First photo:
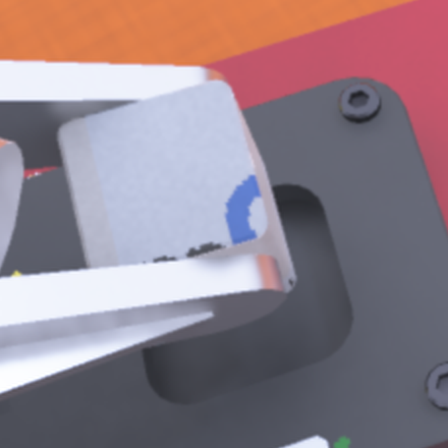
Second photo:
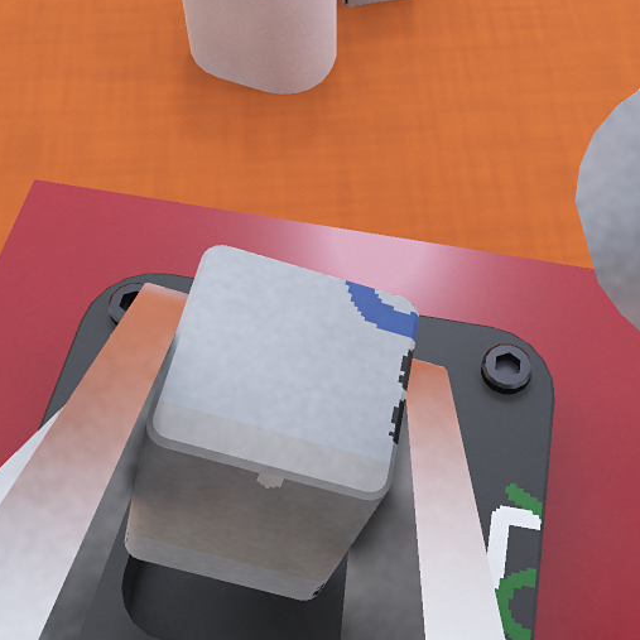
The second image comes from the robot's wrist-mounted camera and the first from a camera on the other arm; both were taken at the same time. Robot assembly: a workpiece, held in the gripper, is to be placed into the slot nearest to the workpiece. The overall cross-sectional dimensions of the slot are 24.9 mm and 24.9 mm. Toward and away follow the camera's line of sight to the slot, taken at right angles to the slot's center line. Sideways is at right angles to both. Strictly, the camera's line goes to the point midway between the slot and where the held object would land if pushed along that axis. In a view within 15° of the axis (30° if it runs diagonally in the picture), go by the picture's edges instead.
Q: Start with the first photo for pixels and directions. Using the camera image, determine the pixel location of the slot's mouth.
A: (237, 289)

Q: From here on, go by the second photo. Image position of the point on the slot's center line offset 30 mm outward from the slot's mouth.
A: (249, 379)

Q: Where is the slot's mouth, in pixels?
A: (271, 522)

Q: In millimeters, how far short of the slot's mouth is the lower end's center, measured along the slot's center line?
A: 9.6 mm

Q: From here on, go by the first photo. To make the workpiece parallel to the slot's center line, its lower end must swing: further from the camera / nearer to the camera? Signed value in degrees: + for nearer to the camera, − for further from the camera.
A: 13

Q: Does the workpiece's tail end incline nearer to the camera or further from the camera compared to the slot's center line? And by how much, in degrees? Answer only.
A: 13 deg nearer

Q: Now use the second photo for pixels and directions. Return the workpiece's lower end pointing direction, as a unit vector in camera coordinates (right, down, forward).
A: [-0.27, 0.56, 0.78]

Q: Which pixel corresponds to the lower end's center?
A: (244, 488)

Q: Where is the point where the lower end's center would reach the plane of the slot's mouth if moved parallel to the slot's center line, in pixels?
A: (251, 525)

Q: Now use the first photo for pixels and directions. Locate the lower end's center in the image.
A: (206, 242)

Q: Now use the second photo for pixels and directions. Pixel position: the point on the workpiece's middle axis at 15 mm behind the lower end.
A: (273, 413)

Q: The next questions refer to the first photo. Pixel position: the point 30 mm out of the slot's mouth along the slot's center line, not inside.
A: (153, 163)

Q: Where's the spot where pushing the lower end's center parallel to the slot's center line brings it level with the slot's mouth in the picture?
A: (230, 277)

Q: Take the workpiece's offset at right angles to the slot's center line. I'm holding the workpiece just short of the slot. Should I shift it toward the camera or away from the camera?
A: I should shift it toward the camera.

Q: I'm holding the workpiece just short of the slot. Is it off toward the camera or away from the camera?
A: It's off away from the camera.

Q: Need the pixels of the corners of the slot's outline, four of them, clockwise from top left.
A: (120, 234), (314, 172), (363, 347), (153, 417)

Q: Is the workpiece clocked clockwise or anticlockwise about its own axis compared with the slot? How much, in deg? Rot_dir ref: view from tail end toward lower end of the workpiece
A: 0 deg

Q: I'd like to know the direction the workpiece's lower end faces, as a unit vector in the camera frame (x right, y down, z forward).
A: [-0.06, 0.33, 0.94]
